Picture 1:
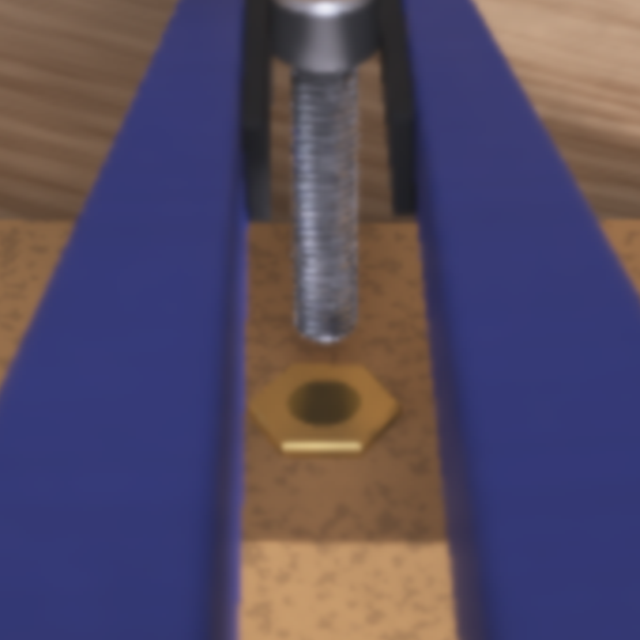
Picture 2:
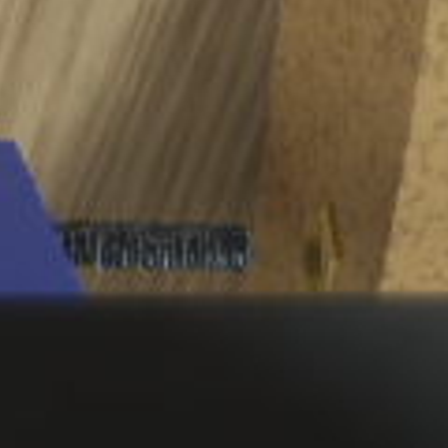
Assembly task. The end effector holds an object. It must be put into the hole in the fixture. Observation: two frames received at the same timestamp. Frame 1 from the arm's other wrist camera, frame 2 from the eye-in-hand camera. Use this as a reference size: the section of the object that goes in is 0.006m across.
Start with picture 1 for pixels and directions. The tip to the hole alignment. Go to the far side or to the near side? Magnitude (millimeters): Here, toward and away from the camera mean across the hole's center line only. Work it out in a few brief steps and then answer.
Picture 1: tip at (325, 324), hole at (324, 402)
Picture 2: tip at (245, 248), hole at (312, 259)
Let g be the gap along the axis, d the offset away from picture 1's camera, and s the offset to the right in picture 1
s ≈ 0.4 mm
In picture 1 it looks 7.2 mm out along the axis: 0.78 g + 0.63 d = 7.2
In picture 2 it looks 7.7 mm out along the axis: 0.96 g + 0.26 d - 0.13 s = 7.7
Solving: g = 7.5 mm, d = 2.2 mm
Answer: 2.2 mm to the near side
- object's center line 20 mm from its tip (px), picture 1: (324, 138)
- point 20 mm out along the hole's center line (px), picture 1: (318, 224)
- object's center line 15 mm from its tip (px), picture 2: (117, 244)
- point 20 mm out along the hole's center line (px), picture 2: (141, 258)
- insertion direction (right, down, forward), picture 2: [1.00, 0.01, -0.04]
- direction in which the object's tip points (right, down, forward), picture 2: [1.00, 0.03, -0.03]
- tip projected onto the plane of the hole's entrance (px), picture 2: (308, 248)
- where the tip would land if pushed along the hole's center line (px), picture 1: (327, 388)
